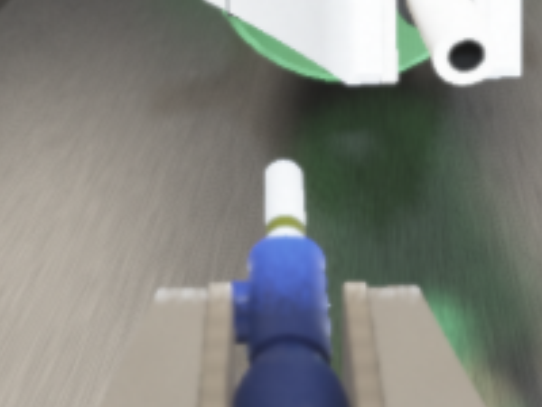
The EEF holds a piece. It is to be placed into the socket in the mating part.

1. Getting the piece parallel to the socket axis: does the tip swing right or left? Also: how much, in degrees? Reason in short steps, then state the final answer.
Tip at (283, 174)
30 mm back along its center line: (289, 380)
If it were straight, that would be at (306, 378)
The difference has a component of 16.0 px left
At about 10.53 px/mm, that's 16.0 / 10.53 = 1.5 mm
Its rear end leans asin(1.5 / 30) = 3° that way, so its tip points right
=> left, 3°
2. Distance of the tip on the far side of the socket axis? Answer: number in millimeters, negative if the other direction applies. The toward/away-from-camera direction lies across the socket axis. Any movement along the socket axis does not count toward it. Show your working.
Tip at (283, 174), socket at (466, 55)
Gap along the axis ≈ 0.3 mm
Pushed straight in, it lands at (283, 173)
Its miss has a component of 66.5 px farther from the camera
Scale that way ≈ 6.79 px/mm
Offset = 66.5 / 6.79 = 9.8 mm
=> +9.8
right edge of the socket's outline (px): (486, 50)
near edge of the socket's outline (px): (462, 38)
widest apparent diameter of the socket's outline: 41 px
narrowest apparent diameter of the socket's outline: 34 px
